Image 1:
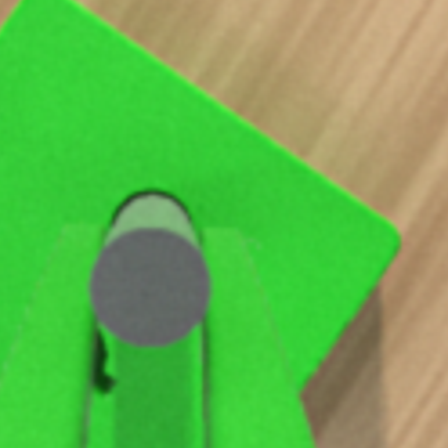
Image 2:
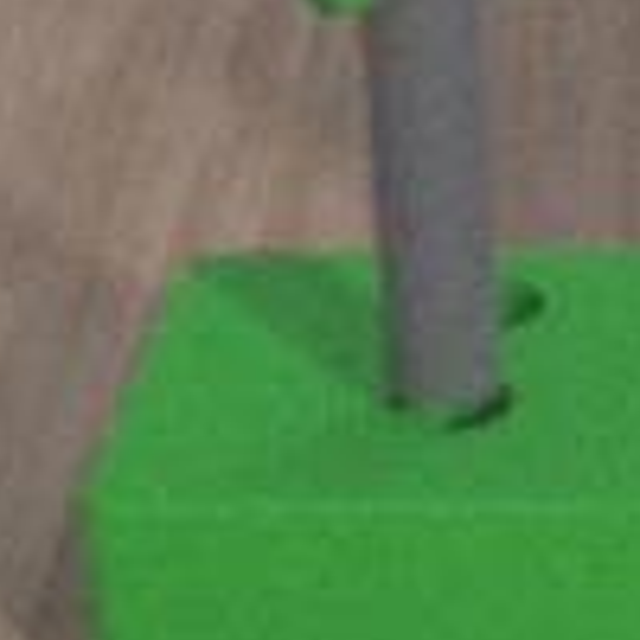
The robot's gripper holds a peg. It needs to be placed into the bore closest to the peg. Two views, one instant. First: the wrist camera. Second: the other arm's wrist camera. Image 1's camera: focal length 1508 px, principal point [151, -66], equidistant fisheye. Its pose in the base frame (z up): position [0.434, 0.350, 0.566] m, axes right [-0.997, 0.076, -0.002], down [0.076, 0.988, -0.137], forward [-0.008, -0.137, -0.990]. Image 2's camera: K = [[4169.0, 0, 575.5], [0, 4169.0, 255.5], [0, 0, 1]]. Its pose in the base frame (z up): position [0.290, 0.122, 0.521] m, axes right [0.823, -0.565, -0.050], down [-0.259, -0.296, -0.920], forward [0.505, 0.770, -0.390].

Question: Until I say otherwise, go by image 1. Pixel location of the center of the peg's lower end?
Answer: [152, 233]

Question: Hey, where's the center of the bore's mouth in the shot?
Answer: [151, 231]

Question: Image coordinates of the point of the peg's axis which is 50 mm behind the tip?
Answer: [151, 270]

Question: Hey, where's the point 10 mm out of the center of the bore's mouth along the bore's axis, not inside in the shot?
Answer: [151, 236]

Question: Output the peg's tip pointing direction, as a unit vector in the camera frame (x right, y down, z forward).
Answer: [0.00, 0.14, 0.99]

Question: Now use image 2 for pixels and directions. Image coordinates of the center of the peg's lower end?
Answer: [445, 379]

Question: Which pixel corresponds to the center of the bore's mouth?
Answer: [449, 404]

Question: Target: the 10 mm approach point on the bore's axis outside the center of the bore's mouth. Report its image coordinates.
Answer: [441, 279]

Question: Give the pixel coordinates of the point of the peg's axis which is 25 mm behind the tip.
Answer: [423, 60]

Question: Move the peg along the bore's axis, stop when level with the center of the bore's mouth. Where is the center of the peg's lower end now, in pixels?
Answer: [446, 403]

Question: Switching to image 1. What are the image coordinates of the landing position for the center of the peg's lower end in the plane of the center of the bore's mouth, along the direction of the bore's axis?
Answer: [152, 232]

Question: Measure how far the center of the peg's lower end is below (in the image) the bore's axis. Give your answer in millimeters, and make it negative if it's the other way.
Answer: 0

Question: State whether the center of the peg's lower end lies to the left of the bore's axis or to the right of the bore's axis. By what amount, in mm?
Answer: 0 mm
